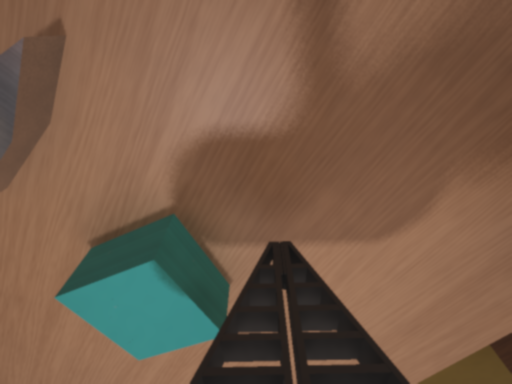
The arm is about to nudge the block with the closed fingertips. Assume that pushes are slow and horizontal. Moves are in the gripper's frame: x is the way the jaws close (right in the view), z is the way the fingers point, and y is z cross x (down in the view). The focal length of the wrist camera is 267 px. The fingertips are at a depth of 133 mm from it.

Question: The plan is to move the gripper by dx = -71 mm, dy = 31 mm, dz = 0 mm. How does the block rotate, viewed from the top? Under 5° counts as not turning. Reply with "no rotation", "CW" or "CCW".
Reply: no rotation

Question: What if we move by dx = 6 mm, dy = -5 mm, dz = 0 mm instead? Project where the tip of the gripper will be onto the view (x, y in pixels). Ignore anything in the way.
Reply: [292, 241]

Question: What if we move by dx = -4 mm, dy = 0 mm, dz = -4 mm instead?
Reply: [272, 255]

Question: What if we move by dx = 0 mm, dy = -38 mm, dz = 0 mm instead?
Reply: [281, 183]
